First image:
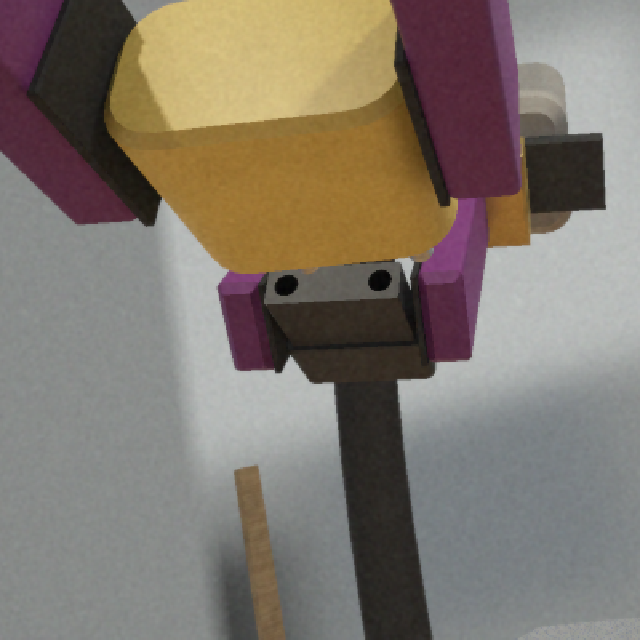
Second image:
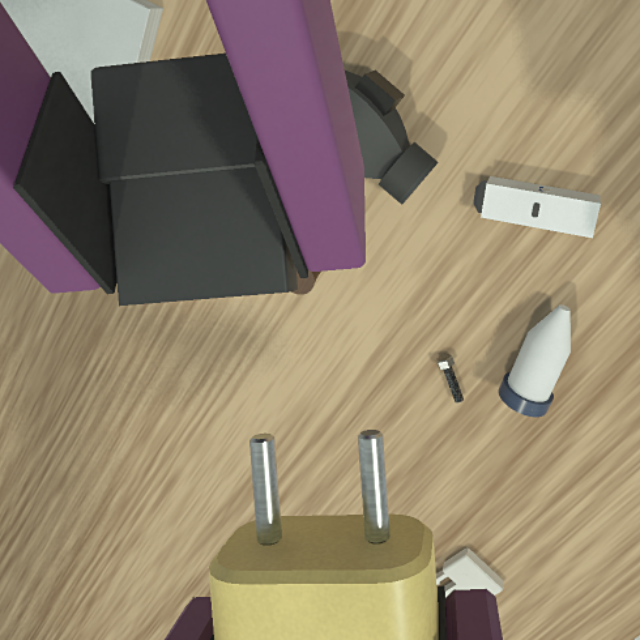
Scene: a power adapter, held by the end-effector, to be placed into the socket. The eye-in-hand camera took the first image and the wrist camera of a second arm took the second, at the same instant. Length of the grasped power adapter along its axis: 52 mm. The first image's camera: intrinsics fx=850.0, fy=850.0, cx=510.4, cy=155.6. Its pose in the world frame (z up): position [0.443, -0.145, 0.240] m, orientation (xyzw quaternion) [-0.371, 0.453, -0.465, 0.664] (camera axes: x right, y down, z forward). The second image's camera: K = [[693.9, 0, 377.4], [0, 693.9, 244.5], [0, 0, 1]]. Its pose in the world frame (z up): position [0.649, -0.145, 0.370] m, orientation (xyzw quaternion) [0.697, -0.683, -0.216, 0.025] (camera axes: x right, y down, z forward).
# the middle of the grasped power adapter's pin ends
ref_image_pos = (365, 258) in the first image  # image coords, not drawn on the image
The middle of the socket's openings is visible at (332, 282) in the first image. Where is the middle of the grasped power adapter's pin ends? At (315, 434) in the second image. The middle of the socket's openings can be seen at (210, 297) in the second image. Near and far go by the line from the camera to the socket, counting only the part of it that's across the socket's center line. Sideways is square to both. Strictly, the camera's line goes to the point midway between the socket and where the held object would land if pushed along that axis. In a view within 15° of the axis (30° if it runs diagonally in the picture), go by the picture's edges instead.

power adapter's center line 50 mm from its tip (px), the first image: (264, 62)
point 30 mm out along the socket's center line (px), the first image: (288, 198)
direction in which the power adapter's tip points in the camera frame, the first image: [0.10, 0.57, 0.82]
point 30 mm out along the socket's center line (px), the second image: (225, 485)
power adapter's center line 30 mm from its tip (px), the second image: (328, 606)
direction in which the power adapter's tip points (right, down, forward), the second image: [-0.07, -1.00, -0.02]
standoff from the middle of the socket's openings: 25.2 mm
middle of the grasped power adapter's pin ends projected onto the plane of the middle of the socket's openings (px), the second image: (303, 287)
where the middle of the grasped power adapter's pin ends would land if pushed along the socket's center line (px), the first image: (394, 324)
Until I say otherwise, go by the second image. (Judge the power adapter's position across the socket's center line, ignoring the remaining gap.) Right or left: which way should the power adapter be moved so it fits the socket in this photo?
left
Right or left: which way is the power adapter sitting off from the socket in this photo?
right
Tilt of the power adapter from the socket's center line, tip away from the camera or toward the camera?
toward
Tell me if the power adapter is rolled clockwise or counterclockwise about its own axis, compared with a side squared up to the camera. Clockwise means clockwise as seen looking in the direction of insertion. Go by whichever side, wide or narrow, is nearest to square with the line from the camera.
counterclockwise
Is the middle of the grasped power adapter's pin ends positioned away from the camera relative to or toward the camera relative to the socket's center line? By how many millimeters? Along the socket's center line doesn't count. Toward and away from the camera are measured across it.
away, 6.1 mm
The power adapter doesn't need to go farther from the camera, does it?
No, it doesn't.
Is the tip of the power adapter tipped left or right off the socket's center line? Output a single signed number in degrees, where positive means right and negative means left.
0
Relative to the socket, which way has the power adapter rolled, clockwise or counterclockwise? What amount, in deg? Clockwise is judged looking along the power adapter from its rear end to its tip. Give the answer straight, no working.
counterclockwise, 3 degrees
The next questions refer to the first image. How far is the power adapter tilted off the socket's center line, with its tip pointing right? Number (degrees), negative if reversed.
2
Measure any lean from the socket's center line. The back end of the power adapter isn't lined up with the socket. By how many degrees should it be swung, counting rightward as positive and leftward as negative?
+2°
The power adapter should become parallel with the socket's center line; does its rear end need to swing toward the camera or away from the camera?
away
